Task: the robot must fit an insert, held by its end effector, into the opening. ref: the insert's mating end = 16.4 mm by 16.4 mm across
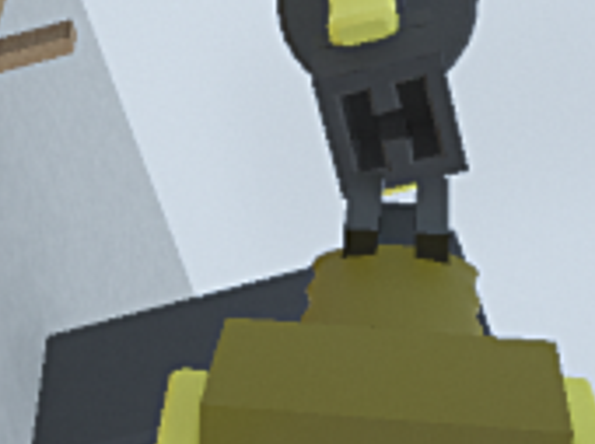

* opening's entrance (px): (390, 127)
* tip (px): (398, 216)
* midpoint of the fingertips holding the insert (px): (378, 408)
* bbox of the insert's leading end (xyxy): [352, 172, 446, 258]
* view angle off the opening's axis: 21.9 degrees
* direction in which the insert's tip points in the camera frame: [0.10, -0.29, 0.95]
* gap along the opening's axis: 29 mm
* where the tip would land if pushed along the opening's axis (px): (391, 149)
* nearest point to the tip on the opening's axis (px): (398, 191)
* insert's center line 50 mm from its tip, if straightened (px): (417, 389)
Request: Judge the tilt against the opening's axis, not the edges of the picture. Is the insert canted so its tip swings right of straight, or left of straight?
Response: Right
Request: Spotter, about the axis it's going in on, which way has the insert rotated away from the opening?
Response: Clockwise
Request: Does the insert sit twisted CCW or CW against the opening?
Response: It sits twisted 15.1° CW.
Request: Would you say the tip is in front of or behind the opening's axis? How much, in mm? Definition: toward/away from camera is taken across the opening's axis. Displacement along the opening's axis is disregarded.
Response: behind, 5 mm
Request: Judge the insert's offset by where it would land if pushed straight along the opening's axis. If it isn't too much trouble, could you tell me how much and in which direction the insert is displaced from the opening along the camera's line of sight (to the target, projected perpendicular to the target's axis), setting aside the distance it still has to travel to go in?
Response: 5 mm away from the camera
